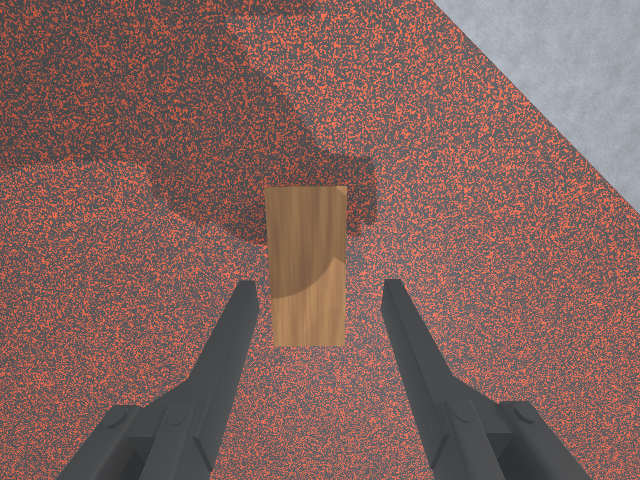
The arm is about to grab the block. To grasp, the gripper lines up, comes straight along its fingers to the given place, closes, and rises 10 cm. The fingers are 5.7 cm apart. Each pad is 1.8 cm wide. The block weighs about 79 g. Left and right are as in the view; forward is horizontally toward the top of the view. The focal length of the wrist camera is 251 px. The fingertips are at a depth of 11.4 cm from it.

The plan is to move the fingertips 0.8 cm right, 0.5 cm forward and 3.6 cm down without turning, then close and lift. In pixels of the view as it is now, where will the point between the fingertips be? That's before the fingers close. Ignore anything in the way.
(333, 261)

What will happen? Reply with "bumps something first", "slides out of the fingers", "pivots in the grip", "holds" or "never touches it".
bumps something first
